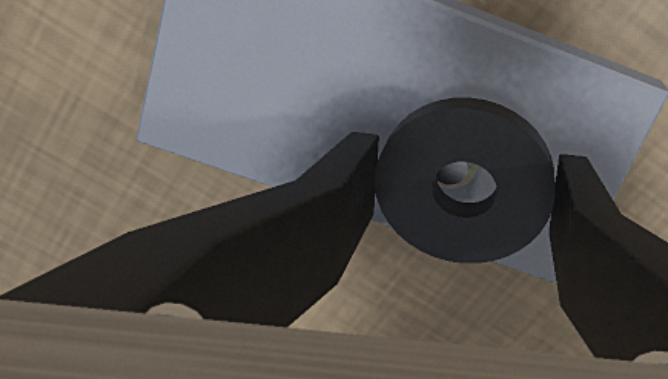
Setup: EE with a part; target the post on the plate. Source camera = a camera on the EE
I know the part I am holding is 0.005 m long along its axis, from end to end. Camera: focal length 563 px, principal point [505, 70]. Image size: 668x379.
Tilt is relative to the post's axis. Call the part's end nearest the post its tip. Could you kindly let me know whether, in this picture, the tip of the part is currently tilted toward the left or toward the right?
The tip is tilted toward the right.
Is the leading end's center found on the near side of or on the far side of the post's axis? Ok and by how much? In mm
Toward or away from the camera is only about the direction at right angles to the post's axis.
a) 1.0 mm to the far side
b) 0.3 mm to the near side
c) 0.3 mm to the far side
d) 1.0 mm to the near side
d
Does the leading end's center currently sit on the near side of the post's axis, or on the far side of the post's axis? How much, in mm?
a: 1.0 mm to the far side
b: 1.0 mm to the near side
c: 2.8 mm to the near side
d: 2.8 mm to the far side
b
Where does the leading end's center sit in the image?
[467, 176]
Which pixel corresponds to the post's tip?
[449, 168]
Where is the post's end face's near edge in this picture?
[452, 152]
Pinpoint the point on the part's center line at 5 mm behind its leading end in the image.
[464, 189]
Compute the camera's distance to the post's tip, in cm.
12.2 cm
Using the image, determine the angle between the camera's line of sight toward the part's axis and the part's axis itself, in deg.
33°
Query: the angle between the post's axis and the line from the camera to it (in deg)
29°
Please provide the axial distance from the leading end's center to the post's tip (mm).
3.5 mm
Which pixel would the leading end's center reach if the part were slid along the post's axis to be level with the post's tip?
[468, 167]
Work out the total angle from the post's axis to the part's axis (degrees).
3°
